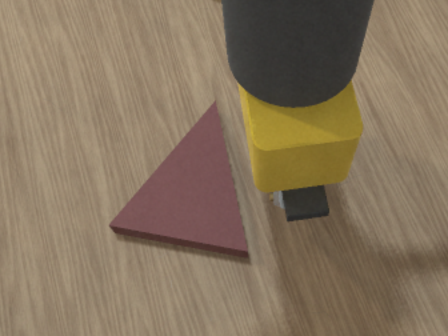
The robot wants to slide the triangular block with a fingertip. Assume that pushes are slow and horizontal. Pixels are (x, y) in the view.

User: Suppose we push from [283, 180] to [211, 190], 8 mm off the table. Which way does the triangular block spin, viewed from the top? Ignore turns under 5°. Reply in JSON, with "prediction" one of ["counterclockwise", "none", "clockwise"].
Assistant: {"prediction": "none"}
